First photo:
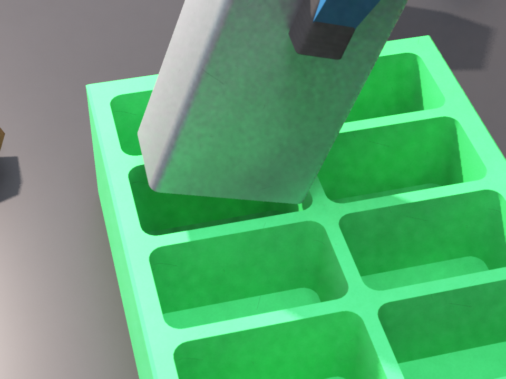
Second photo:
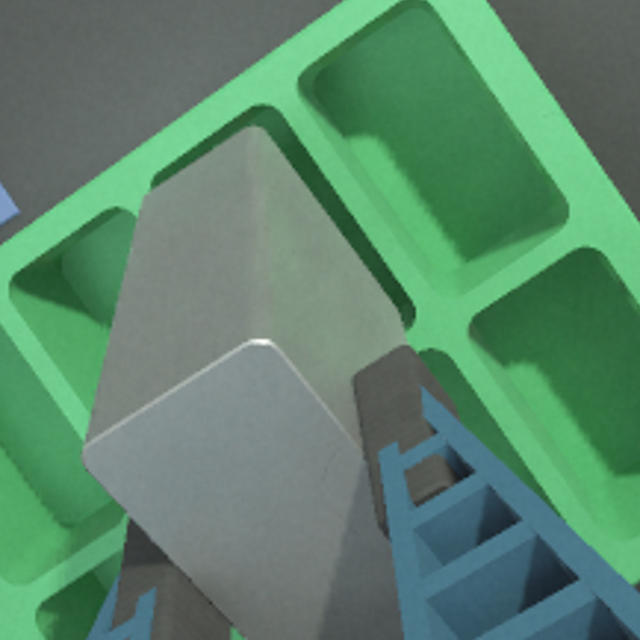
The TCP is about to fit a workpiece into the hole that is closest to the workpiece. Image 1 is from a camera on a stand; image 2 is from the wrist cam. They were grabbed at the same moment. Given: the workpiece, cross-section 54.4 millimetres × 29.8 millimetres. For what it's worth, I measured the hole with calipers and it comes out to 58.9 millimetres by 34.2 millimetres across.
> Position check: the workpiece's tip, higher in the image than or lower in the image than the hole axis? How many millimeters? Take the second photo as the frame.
Lower, 0.6 mm
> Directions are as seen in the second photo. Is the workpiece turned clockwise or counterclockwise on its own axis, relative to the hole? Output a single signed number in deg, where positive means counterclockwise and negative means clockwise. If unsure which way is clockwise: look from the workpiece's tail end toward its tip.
-1
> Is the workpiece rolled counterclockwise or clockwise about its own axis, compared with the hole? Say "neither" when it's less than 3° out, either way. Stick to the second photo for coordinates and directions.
neither
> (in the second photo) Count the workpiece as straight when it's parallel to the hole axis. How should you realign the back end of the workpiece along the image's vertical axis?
Tilt it up
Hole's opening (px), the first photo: [219, 187]
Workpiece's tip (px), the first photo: [220, 167]
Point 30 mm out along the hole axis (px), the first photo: [219, 121]
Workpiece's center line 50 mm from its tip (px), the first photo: [272, 50]
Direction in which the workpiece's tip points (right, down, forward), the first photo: [-0.33, 0.70, 0.63]
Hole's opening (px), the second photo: [282, 252]
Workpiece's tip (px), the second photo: [274, 262]
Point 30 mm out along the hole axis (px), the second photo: [260, 276]
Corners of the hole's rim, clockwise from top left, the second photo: [139, 184], [268, 93], [425, 320], [295, 407]
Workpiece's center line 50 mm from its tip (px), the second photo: [282, 393]
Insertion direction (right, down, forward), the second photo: [0.08, -0.08, 0.99]
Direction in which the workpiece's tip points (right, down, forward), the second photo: [-0.08, -0.35, 0.93]
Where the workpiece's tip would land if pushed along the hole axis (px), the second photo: [280, 254]
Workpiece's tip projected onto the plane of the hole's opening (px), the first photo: [220, 188]
